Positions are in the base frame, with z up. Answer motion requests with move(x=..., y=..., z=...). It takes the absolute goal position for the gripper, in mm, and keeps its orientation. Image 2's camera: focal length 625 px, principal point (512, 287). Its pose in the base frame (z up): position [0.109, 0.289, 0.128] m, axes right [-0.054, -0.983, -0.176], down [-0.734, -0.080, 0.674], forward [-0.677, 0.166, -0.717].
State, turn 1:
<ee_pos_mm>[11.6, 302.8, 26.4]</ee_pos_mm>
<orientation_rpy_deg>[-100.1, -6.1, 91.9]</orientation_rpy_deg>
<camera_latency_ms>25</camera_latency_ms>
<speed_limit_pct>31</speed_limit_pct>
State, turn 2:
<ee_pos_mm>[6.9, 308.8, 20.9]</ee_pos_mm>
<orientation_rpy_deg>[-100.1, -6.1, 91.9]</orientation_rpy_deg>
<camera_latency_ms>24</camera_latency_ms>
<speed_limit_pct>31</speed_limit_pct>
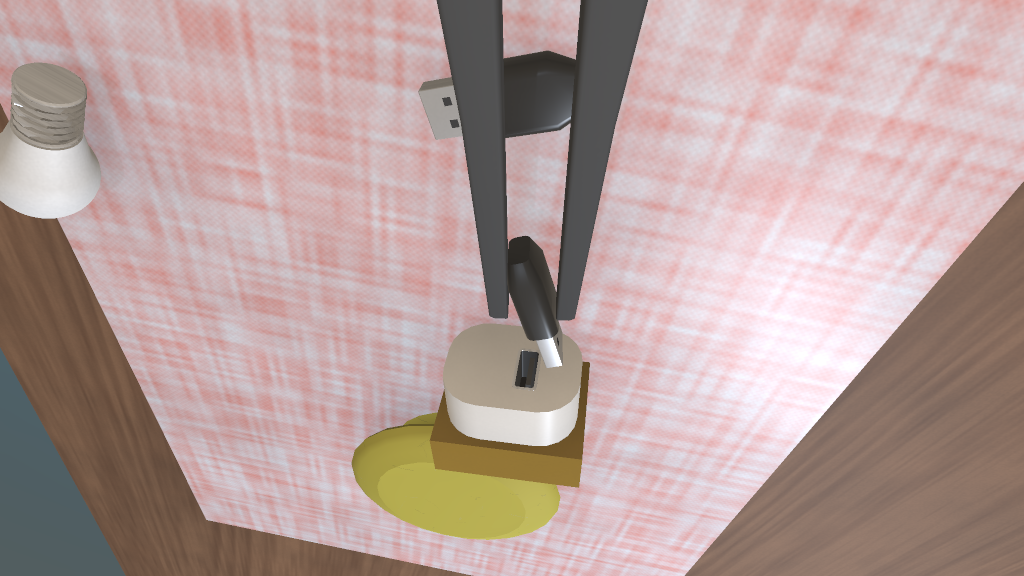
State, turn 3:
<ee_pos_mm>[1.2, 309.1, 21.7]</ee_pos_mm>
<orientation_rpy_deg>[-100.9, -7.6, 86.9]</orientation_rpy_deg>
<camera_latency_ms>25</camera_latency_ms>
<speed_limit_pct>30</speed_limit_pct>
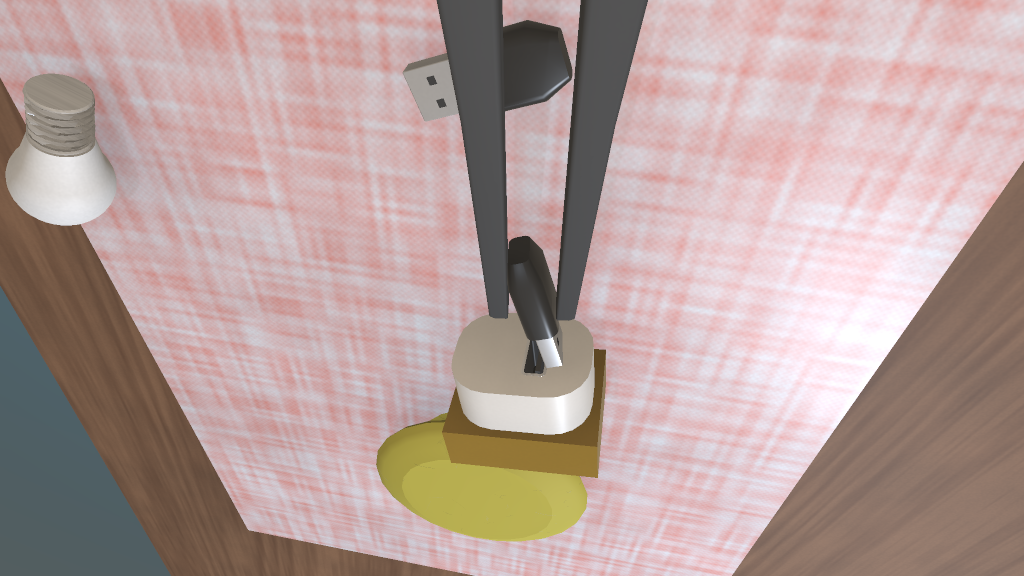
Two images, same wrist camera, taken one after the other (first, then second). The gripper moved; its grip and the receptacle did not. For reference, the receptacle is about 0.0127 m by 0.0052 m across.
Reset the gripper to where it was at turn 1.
move(x=11.6, y=302.8, z=26.4)
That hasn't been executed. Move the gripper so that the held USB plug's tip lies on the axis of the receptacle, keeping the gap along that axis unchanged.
move(x=0.9, y=314.5, z=19.8)
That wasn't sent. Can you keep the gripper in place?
move(x=1.2, y=309.1, z=21.7)
